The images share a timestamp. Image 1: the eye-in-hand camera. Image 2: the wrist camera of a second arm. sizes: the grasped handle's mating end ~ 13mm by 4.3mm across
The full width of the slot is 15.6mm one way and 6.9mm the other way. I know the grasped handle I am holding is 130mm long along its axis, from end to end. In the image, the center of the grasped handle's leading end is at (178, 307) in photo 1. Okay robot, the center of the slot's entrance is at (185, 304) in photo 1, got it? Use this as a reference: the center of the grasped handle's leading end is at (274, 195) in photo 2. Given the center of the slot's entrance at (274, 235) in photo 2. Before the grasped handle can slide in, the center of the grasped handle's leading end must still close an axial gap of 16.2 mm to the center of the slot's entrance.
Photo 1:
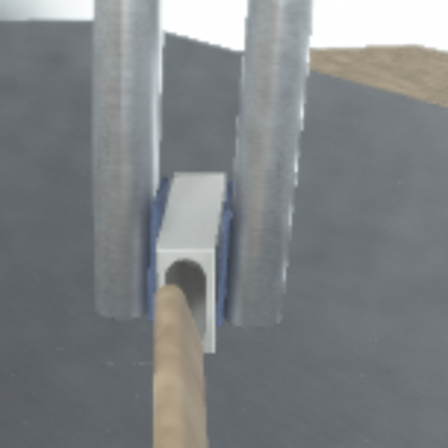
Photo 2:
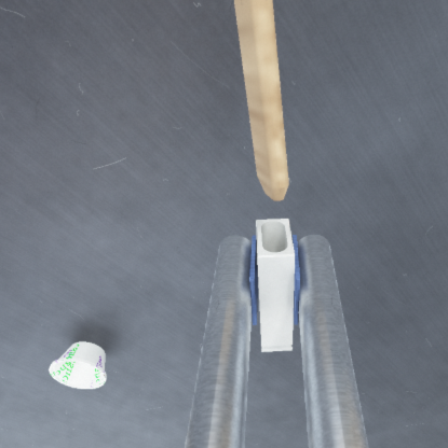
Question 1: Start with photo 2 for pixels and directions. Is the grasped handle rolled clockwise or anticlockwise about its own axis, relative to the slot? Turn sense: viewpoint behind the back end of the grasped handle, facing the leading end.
anticlockwise

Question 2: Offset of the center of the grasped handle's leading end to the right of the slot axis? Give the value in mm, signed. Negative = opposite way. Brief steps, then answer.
Leading end at (274, 195), slot at (274, 235)
Gap along the axis ≈ 16.2 mm
Pushed straight in, it lands at (274, 249)
Its miss has a component of 0.6 px to the right
Scale that way ≈ 3.66 px/mm
Offset = 0.6 / 3.66 = 0.2 mm
=> +0.2

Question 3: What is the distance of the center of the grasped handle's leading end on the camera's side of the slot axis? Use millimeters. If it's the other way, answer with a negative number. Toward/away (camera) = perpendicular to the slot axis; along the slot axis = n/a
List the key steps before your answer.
Photo 2: leading end at (274, 195), slot at (274, 235)
Photo 1: leading end at (178, 307), slot at (185, 304)
Let g be the gap along the axis, d the offset away from photo 2's camera, and s the offset to the right in photo 2
s ≈ 0.2 mm
In photo 2 it looks 9.7 mm out along the axis: 0.83 g + 0.56 d = 9.7
In photo 1 it looks 0.7 mm out along the axis: 0.41 g + 0.91 d + 0.11 s = 0.7
Solving: g = 16.1 mm, d = -6.5 mm
=> +6.5

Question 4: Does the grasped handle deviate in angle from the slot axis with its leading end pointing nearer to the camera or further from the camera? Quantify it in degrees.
nearer, 7 degrees

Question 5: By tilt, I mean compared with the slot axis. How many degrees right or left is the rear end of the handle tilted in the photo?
5° left.

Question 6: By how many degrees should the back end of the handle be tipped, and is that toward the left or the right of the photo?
5°, toward the right.
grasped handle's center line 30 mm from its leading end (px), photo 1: (181, 429)
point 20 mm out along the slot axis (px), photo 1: (176, 358)
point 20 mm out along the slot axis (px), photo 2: (273, 169)
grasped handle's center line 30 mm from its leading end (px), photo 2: (258, 55)
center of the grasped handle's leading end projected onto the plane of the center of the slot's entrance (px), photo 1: (186, 266)
